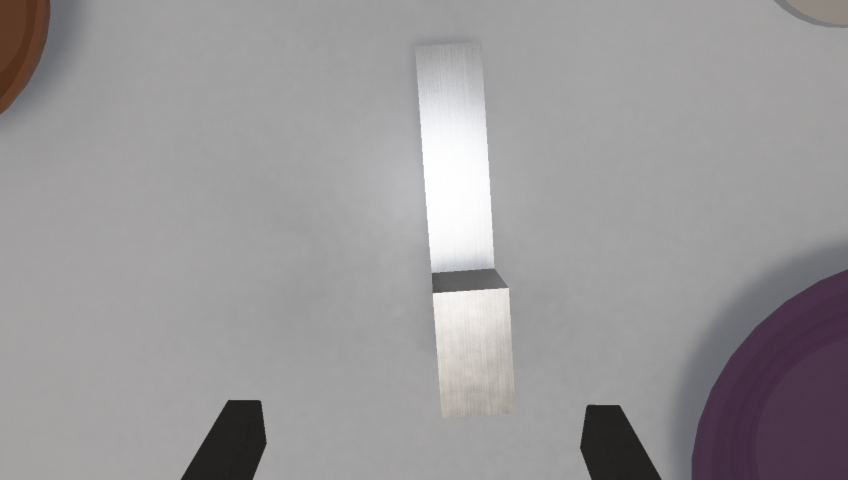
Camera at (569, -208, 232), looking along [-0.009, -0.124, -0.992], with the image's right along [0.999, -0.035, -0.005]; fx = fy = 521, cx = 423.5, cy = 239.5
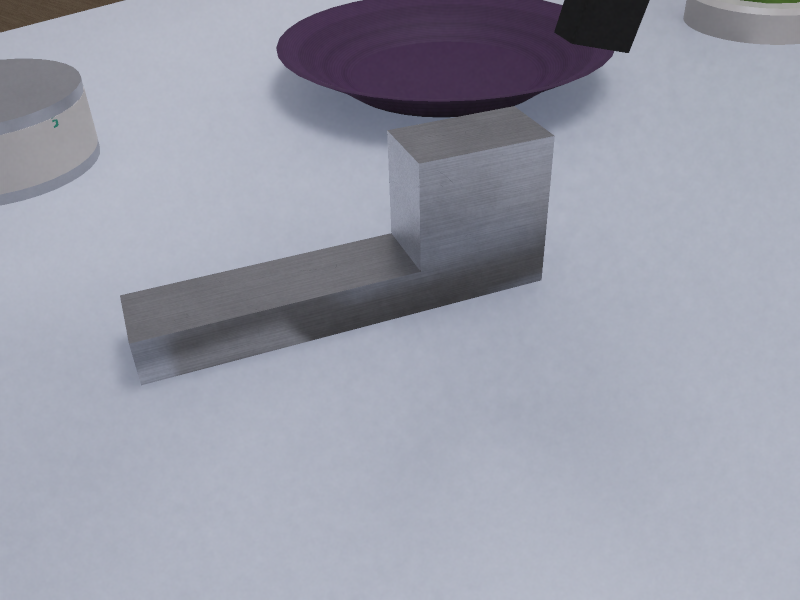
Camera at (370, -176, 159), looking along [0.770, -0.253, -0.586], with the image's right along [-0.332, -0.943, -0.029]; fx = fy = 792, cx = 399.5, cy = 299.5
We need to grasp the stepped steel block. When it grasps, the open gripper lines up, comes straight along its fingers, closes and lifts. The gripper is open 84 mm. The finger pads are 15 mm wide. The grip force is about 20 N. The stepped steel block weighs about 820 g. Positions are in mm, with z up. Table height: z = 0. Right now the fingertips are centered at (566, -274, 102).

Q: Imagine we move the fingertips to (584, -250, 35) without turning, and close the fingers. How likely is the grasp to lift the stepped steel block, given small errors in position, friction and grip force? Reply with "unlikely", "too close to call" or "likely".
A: likely

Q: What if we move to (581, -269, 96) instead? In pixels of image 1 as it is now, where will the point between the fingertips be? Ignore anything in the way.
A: (477, 397)

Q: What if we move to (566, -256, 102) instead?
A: (421, 362)
